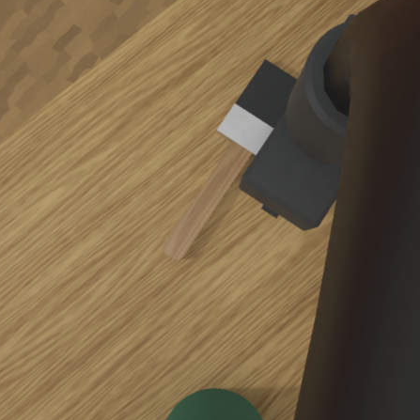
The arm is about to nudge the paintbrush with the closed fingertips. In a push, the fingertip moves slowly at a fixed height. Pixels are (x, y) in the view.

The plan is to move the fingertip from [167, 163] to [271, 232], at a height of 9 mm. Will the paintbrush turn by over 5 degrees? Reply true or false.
true
